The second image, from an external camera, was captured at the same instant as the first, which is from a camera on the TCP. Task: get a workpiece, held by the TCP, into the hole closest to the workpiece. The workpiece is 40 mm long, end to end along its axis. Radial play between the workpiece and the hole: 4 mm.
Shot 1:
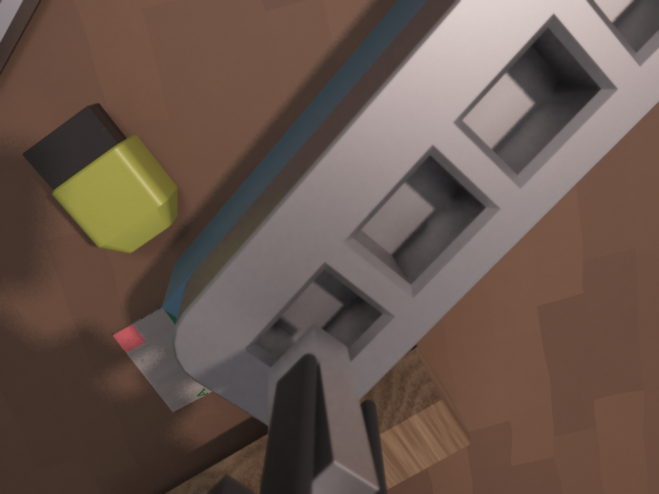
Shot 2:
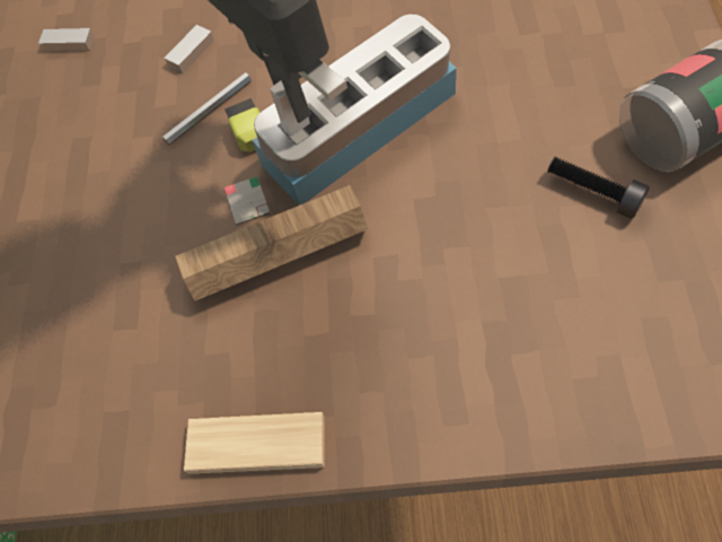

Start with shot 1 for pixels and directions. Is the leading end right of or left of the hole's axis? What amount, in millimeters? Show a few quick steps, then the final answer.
Leading end at [307, 358], hole at [320, 333]
Gap along the axis ≈ 3.3 mm
Pushed straight in, it lands at [305, 350]
Its miss has a component of 17.1 px left
Scale that way ≈ 4.57 px/mm
Offset = 17.1 / 4.57 = 3.7 mm
Answer: 3.7 mm left
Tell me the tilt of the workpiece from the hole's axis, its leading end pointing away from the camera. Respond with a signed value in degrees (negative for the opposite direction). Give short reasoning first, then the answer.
If it were straight, the workpiece would be seen about 33° from end-on
It's seen about 34° from end-on
Its rear end leans 34 - 33 = 1° farther from the camera, so its leading end points closer to the camera
Answer: -1
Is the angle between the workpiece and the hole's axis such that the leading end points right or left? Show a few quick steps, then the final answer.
Leading end at [307, 358]
30 mm back along its center line: [318, 460]
If it were straight, that would be at [323, 456]
The difference has a component of 5.6 px left
At about 6.0 px/mm, that's 5.6 / 6.0 = 0.9 mm
Its rear end leans asin(0.9 / 30) = 2° that way, so its leading end points right
Answer: right
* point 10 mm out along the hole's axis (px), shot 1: [325, 358]
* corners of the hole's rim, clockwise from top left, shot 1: [325, 272], [384, 317], [315, 388], [255, 348]
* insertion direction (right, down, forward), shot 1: [-0.13, -0.37, 0.92]
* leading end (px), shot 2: [296, 125]
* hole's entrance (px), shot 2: [302, 123]
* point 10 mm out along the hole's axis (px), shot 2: [300, 114]
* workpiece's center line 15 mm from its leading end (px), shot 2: [291, 111]
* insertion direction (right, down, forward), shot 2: [0.05, 0.41, 0.91]
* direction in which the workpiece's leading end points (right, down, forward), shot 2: [0.09, 0.39, 0.92]
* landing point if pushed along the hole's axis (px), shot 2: [296, 128]
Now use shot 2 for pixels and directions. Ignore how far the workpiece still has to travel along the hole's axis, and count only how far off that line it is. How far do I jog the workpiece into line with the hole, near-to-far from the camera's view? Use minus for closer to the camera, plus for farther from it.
+2.6 mm
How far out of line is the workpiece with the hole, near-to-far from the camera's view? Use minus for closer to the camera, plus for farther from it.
-2.6 mm
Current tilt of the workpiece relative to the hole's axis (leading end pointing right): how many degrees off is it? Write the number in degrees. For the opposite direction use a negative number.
2
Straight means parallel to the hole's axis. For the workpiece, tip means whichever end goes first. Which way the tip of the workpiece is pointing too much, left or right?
It points too much to the right.
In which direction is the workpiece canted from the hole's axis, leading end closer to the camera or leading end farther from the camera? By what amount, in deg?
1° farther
